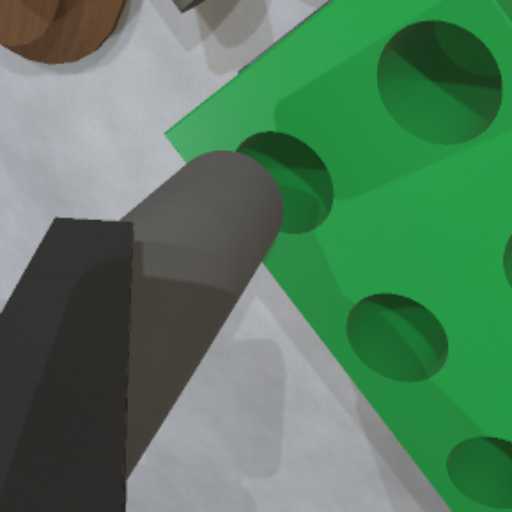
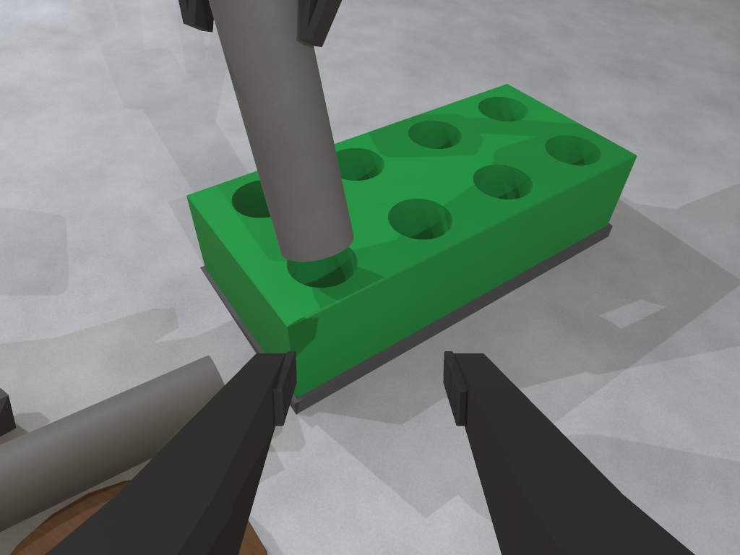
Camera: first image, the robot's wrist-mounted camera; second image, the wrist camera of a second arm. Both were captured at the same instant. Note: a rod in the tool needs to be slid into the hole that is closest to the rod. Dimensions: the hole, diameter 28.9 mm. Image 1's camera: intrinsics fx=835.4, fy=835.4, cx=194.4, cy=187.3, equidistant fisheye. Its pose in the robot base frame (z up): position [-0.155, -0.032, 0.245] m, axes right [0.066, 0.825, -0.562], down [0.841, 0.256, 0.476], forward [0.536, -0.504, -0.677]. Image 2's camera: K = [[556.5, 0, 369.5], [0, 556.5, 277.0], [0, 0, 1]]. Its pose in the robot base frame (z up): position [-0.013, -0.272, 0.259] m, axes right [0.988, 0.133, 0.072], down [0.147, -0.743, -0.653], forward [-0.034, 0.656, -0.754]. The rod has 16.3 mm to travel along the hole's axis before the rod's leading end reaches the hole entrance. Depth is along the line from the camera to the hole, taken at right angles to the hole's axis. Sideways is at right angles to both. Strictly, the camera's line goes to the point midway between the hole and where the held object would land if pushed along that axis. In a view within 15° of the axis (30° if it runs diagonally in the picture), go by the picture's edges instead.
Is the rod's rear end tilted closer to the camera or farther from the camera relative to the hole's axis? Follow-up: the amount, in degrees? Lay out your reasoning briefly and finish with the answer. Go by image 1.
If it were straight, the rod would be seen about 42° from end-on
It's seen about 23° from end-on
Its rear end leans 42 - 23 = 19° closer to the camera, so its leading end points farther from the camera
=> 19° closer
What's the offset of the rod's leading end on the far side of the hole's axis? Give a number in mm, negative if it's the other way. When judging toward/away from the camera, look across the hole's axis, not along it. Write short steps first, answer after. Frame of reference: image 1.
Image 1: leading end at [225, 207], hole at [281, 183]
Image 2: leading end at [317, 243], hole at [322, 262]
Let g be the gap along the axis, d the offset away from image 1's camera, and s the offset downward in image 1
s ≈ -5.4 mm
In image 1 it looks 13.4 mm out along the axis: 0.62 g + 0.79 d + 0.02 s = 13.4
In image 2 it looks 7.2 mm out along the axis: 0.72 g - 0.54 d + 0.43 s = 7.2
Solving: g = 16.4 mm, d = 4.2 mm
=> +4.2
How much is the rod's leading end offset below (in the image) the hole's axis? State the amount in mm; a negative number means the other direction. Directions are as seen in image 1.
-5.4
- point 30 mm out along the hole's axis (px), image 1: [223, 242]
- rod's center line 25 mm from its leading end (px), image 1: [196, 241]
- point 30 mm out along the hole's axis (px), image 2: [319, 203]
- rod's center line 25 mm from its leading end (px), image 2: [301, 181]
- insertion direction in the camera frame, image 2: [-0.02, 0.70, 0.71]
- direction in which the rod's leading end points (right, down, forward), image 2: [0.17, 0.86, 0.48]
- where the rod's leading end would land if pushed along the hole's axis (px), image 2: [319, 274]
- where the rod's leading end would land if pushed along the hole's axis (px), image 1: [256, 177]
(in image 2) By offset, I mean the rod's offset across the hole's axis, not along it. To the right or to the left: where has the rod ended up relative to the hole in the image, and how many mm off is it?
To the left, 1.5 mm
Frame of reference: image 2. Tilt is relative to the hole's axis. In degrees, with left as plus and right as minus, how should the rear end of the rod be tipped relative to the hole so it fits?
-10°
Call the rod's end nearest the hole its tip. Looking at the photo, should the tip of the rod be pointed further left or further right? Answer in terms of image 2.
It should be pointed further left.
